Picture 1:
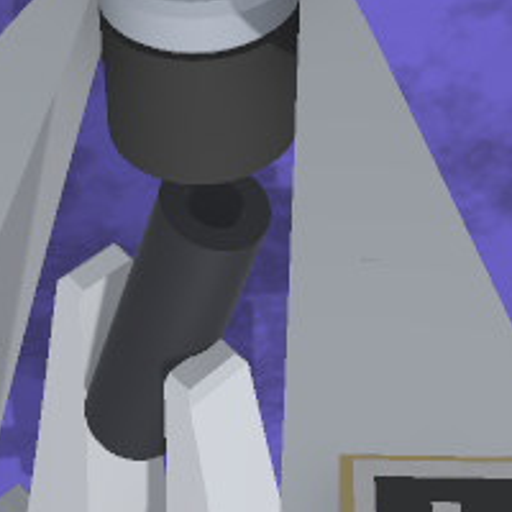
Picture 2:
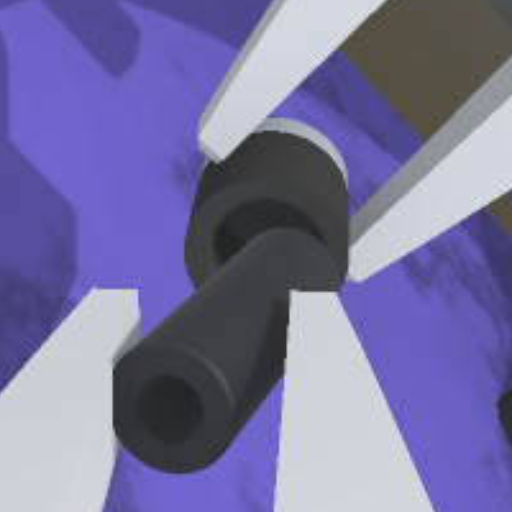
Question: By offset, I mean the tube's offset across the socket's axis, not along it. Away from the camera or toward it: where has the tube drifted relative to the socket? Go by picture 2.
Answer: Toward it

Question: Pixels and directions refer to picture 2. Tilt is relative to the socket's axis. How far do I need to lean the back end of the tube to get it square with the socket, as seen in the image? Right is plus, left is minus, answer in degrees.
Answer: 15°

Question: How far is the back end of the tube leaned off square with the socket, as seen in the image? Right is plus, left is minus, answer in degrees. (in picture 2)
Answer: -15°

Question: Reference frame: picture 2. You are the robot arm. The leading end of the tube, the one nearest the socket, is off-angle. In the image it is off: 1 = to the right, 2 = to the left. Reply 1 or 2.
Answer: 1

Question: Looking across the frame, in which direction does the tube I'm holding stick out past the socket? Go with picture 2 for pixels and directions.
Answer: To the right.

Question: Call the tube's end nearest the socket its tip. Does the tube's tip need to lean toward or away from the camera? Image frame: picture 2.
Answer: It needs to lean toward the camera.

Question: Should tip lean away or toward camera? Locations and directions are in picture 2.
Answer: toward

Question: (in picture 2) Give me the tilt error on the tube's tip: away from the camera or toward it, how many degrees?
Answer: Away from the camera, 8°
